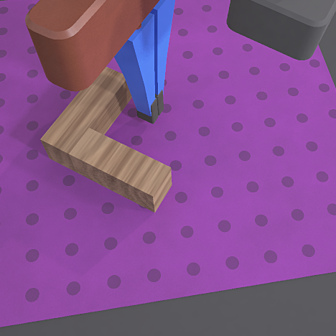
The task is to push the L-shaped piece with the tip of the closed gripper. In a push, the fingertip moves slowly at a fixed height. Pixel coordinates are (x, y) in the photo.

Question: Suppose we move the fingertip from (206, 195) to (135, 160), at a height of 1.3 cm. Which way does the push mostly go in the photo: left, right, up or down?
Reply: left

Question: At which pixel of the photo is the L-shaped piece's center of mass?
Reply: (103, 140)

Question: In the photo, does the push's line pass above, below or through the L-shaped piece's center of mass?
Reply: Through it

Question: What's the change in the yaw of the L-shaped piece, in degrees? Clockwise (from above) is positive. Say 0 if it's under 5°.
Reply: 0
